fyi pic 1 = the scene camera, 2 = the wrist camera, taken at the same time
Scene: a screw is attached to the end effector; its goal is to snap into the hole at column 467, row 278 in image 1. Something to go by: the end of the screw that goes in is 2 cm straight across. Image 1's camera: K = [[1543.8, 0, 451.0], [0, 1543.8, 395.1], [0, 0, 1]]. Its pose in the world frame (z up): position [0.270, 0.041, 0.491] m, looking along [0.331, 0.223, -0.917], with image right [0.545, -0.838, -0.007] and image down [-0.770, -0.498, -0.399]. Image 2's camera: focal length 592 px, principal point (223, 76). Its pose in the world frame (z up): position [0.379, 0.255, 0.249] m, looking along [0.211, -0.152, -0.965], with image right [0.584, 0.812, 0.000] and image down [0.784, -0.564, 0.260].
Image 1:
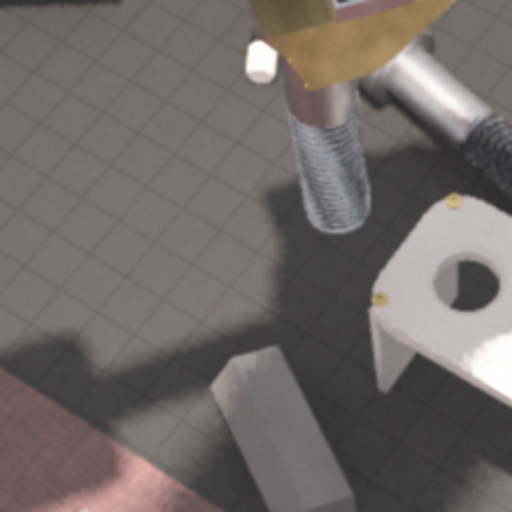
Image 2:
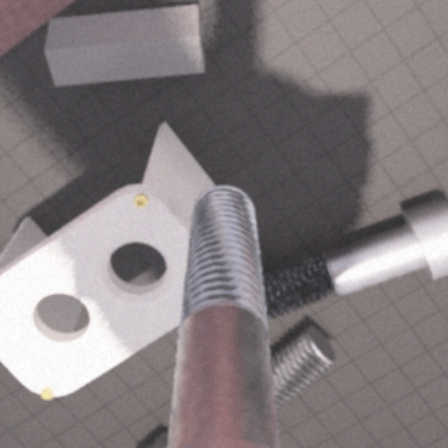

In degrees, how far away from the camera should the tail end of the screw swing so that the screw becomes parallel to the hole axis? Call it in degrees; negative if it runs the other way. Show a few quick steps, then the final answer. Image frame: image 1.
If it were straight, the screw would be seen about 31° from end-on
It's seen about 31° from end-on
Its tail end leans 31 - 31 = 0°
=> 0
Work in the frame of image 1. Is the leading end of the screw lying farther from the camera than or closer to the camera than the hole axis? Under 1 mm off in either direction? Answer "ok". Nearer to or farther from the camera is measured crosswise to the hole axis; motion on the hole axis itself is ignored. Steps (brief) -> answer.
Image 1: tip at (338, 207), hole at (467, 278)
Image 2: tip at (223, 212), hole at (136, 271)
Let g be the gap along the axis, d the offset away from image 1's camera, and s the offset to the right in image 1
s ≈ -37.8 mm
In image 1 it looks 21.6 mm out along the axis: 0.47 g + 0.88 d + 0.07 s = 21.6
In image 2 it looks -22.4 mm out along the axis: 0.56 g + 0.04 d + 0.83 s = -22.4
Solving: g = 14.6 mm, d = 19.7 mm
=> Farther
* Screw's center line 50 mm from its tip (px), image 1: (324, 114)
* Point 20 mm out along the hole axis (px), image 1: (467, 247)
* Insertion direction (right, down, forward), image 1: [0.01, 0.40, 0.92]
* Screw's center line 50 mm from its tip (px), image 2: (223, 318)
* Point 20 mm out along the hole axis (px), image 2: (127, 308)
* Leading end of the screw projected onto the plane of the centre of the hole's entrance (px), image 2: (223, 192)
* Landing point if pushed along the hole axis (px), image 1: (341, 230)
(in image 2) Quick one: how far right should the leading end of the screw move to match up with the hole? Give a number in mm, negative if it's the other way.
-25.5
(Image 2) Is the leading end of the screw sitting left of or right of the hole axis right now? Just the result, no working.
Right
